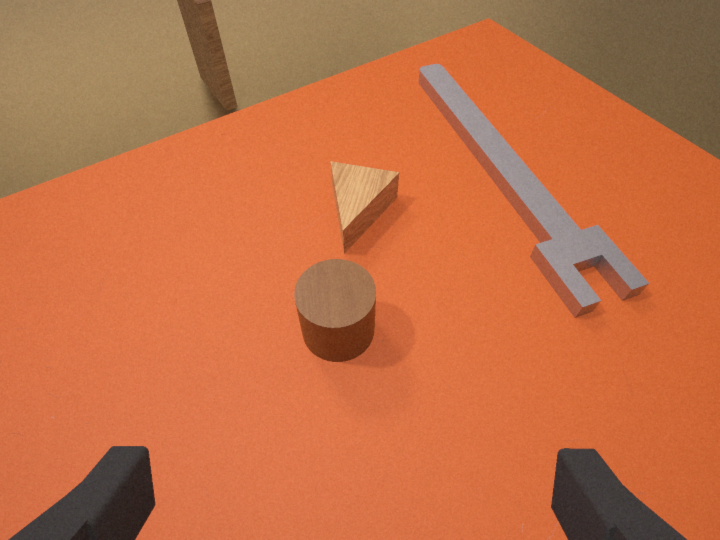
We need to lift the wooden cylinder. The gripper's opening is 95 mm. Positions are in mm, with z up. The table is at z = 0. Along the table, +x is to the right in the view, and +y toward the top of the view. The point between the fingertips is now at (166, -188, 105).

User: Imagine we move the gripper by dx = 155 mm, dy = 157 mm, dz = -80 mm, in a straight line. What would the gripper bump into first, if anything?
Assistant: Nothing
